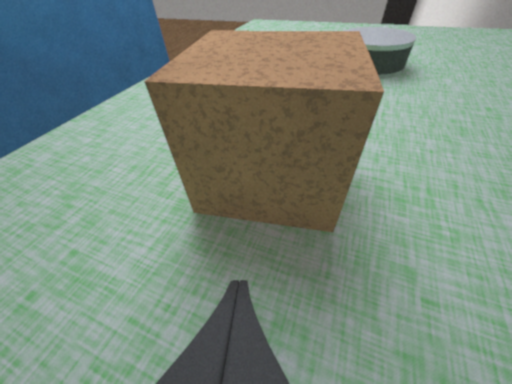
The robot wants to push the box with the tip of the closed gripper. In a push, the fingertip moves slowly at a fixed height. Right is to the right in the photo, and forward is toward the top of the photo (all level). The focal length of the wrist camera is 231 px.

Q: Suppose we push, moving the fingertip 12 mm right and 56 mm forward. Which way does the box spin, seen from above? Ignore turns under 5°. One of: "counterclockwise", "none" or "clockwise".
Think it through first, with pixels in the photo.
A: The push goes from (239, 283) to (264, 188).
In the photo, it goes mostly up.
The center of mass is at (270, 128). Projected to the push's height, it's at (270, 162).
The push's line passes through the center of mass.
Pushing up, through the center of mass, slides it with almost no turn.
Answer: none

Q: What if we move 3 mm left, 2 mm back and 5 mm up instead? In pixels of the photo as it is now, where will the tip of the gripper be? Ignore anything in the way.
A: (230, 284)

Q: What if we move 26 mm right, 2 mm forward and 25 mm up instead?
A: (307, 247)
